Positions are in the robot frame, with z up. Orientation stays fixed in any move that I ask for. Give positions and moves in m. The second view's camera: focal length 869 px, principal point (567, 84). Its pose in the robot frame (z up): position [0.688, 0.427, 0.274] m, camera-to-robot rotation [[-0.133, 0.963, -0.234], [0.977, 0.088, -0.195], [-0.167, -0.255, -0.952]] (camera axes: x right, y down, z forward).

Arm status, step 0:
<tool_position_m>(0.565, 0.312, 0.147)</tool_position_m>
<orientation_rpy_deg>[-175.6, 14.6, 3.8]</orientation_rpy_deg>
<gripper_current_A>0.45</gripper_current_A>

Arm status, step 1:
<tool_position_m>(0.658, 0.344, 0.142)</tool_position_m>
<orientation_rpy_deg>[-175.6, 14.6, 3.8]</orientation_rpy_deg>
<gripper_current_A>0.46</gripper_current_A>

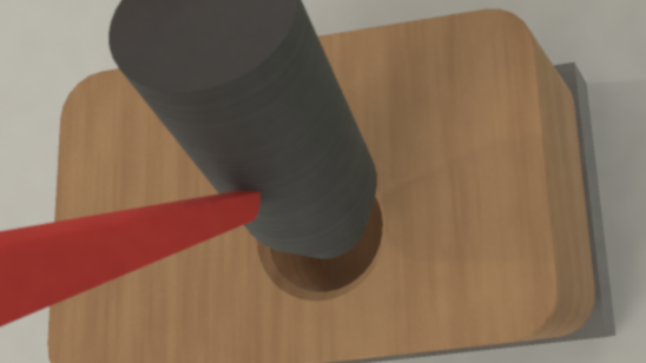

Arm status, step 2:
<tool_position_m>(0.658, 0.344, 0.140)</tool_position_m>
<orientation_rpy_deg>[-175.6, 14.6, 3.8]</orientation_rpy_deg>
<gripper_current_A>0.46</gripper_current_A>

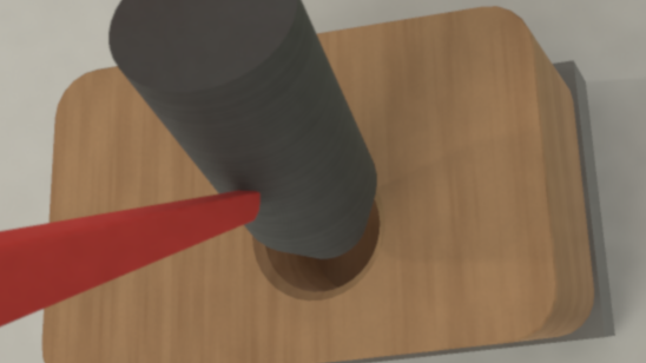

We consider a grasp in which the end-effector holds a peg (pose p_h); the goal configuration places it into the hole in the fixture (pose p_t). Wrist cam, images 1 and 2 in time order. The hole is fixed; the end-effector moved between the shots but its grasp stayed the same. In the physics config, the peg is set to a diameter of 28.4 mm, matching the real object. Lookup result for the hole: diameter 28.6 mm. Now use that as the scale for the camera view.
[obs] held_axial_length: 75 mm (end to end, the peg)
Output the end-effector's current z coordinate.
0.140
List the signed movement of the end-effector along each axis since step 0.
(0.093, 0.032, -0.007)
